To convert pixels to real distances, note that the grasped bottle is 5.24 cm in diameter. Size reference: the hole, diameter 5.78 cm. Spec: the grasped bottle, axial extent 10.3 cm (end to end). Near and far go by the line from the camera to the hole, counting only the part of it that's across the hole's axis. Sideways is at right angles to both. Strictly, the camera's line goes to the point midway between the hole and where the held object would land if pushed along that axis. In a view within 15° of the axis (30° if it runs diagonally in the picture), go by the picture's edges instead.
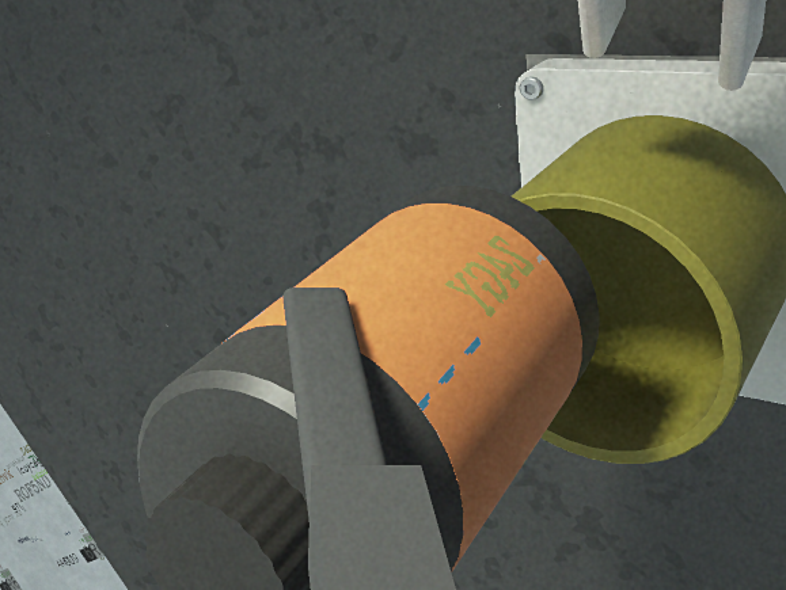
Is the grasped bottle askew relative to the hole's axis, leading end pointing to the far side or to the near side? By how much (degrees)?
Far side, 1°

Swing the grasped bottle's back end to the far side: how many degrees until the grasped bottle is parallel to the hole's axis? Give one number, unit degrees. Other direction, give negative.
1

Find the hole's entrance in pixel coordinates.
[583, 331]

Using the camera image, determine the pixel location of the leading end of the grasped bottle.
[482, 293]

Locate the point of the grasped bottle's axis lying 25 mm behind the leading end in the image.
[435, 343]

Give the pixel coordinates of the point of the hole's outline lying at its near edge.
[665, 247]

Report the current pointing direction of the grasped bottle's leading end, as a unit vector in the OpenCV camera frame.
[0.58, -0.26, 0.77]

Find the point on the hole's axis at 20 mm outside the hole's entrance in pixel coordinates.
[549, 372]

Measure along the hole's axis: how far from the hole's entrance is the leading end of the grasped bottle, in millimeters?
10.5 mm

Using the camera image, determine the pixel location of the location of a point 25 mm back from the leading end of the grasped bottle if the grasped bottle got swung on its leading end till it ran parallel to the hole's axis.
[431, 342]

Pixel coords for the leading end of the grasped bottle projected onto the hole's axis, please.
[566, 352]

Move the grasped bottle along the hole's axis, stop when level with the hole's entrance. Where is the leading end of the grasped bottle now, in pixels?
[501, 275]

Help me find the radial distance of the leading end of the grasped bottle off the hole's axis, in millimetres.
21.1 mm
